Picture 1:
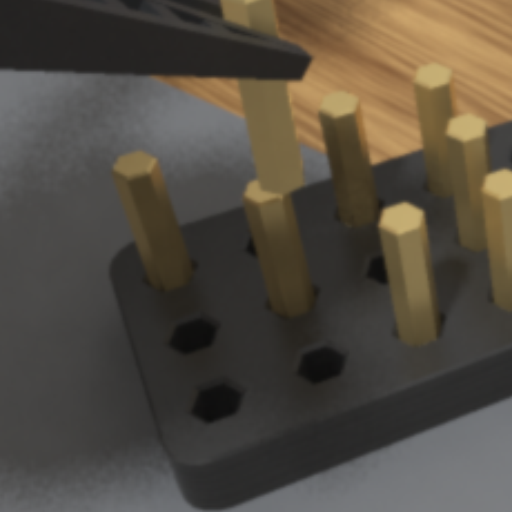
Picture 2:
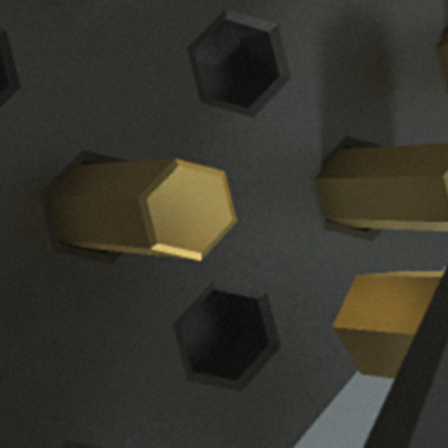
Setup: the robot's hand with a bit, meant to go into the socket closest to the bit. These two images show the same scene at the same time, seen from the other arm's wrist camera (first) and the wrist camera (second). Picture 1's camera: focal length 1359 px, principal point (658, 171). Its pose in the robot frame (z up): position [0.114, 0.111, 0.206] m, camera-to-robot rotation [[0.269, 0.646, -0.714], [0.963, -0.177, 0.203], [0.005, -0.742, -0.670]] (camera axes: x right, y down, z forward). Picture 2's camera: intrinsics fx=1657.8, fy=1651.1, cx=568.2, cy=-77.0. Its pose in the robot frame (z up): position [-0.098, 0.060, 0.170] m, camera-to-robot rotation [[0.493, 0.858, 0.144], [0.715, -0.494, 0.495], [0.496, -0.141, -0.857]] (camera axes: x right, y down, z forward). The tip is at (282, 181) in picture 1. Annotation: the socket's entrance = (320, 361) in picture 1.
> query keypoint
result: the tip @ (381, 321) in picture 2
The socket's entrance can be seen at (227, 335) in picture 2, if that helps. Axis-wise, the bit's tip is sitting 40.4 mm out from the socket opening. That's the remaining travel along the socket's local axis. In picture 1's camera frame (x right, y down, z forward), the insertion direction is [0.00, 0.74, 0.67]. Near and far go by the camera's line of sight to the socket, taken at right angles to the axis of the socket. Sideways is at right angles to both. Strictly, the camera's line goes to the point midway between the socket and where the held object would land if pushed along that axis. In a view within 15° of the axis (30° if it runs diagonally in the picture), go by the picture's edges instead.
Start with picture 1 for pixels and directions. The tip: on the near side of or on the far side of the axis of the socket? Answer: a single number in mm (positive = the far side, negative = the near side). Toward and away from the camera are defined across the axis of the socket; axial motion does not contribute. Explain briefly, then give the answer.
Picture 1: tip at (282, 181), socket at (320, 361)
Picture 2: tip at (381, 321), socket at (227, 335)
Let g be the gap along the axis, d the offset away from picture 1's camera, and s the offset to the right in picture 1
s ≈ 1.1 mm
In picture 1 it looks 30.1 mm out along the axis: 0.67 g + 0.75 d = 30.1
In picture 2 it looks 10.5 mm out along the axis: 0.32 g - 0.76 d + 0.56 s = 10.5
Solving: g = 40.4 mm, d = 4.0 mm
=> 4.0

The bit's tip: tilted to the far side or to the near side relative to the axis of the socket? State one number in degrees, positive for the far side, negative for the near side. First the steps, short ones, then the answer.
Tip at (282, 181)
30 mm back along its center line: (253, 31)
If it were straight, that would be at (246, 33)
The difference has a component of 1.3 px to the far side
At about 3.84 px/mm, that's 1.3 / 3.84 = 0.3 mm
Its rear end leans asin(0.3 / 30) = 1° that way, so its tip points to the near side
=> -1

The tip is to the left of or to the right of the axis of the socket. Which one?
right

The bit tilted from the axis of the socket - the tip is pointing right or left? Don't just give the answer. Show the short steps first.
Tip at (282, 181)
30 mm back along its center line: (253, 31)
If it were straight, that would be at (246, 33)
The difference has a component of 7.3 px right
At about 6.92 px/mm, that's 7.3 / 6.92 = 1.1 mm
Its rear end leans asin(1.1 / 30) = 2° that way, so its tip points left
=> left

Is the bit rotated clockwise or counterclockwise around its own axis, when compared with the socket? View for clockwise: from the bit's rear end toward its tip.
counterclockwise

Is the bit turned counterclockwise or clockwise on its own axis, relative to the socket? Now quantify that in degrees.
counterclockwise, 16°
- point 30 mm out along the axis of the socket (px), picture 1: (291, 245)
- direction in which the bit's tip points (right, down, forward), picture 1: [-0.03, 0.76, 0.65]
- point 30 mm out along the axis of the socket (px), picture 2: (349, 363)
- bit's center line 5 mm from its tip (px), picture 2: (410, 324)
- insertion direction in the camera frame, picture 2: [-0.50, 0.14, 0.86]
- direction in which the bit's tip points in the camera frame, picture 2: [-0.51, 0.17, 0.84]
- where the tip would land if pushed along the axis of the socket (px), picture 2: (210, 293)
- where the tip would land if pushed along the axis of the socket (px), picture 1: (322, 343)

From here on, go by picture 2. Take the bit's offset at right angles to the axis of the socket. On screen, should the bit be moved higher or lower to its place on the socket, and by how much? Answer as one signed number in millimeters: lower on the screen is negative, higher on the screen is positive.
-3.5 mm

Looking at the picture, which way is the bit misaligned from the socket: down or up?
Up
